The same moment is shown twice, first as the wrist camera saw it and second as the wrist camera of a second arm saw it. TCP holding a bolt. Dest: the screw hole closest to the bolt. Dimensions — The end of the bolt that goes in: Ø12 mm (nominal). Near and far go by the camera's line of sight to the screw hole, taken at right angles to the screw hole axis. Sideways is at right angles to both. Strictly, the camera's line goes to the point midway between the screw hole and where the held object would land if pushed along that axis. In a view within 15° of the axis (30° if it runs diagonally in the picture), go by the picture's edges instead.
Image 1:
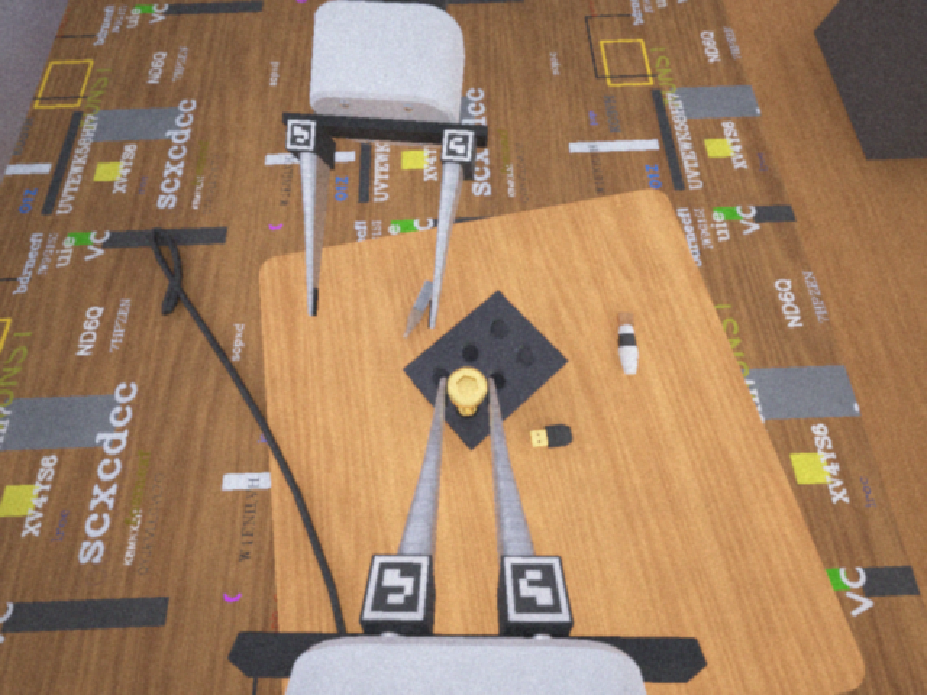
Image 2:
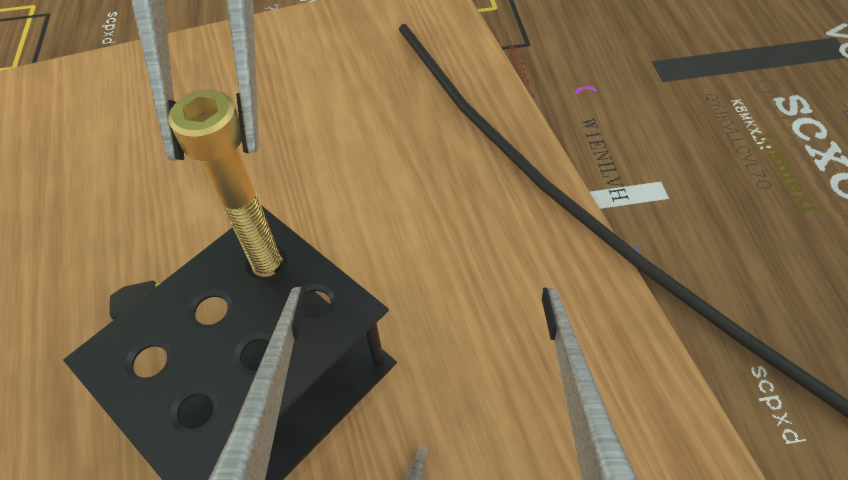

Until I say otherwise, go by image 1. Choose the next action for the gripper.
It's lined up and straight, so slide it straight in.
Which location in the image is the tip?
[467, 406]
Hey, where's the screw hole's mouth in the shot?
[467, 406]
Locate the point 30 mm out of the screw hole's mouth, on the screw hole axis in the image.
[467, 400]
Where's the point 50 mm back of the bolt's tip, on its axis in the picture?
[467, 395]
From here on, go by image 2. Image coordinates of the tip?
[266, 261]
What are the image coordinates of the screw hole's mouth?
[266, 261]
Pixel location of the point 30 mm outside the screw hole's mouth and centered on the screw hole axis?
[246, 215]
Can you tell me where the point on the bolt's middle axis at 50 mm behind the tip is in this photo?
[230, 178]
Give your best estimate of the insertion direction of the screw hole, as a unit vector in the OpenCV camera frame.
[0.03, 0.57, 0.82]
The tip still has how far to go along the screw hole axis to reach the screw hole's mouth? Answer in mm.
0.2 mm
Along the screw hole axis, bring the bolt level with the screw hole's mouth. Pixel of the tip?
[266, 261]
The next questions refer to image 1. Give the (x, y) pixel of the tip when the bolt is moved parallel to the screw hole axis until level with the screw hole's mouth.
[467, 406]
